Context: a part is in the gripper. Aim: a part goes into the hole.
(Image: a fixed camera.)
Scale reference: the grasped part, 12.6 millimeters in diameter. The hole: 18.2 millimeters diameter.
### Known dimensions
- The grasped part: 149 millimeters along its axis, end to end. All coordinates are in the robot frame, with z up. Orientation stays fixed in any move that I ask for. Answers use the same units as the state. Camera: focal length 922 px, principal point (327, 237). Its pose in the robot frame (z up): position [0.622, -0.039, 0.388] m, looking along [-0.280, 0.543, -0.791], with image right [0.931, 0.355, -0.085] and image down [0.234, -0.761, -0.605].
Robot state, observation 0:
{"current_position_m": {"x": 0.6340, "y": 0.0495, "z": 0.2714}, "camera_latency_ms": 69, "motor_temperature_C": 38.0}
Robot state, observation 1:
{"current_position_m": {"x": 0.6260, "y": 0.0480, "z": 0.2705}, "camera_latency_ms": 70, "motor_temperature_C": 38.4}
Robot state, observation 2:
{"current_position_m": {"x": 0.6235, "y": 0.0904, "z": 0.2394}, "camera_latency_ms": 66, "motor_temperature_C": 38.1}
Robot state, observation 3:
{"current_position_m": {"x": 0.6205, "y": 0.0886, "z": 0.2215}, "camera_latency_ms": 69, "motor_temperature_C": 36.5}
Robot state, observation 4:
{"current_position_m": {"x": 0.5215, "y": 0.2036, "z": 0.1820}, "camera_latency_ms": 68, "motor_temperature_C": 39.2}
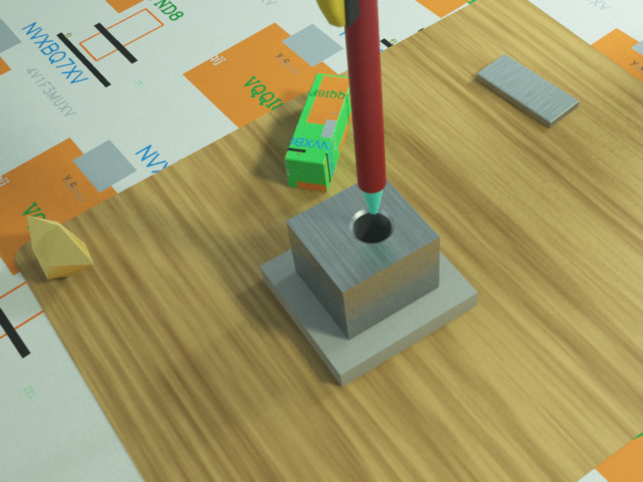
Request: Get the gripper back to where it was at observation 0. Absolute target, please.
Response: {"x": 0.6340, "y": 0.0495, "z": 0.2714}
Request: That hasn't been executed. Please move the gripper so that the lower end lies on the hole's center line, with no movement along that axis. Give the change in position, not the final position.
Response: {"x": -0.0015, "y": 0.0003, "z": 0.0000}
